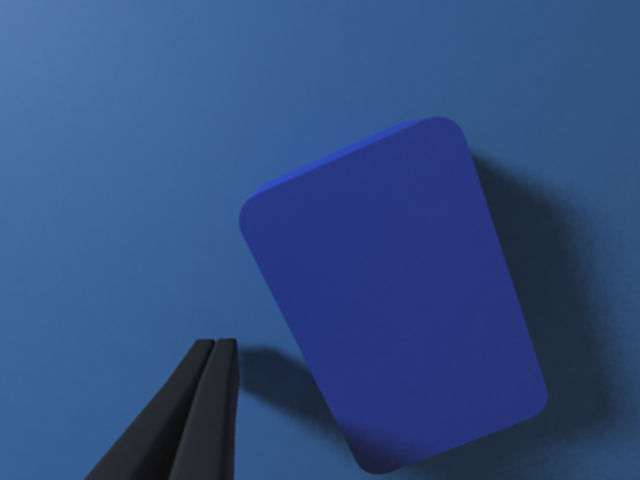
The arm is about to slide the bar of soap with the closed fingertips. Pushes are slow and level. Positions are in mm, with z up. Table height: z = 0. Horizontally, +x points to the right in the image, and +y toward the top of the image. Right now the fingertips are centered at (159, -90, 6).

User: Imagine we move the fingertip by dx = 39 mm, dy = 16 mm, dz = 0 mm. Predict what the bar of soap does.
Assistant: It slides along with almost no turn.

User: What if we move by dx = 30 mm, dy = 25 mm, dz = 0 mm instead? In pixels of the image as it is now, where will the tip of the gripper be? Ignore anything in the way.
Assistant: (322, 279)

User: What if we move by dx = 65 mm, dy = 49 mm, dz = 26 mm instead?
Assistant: (501, 209)
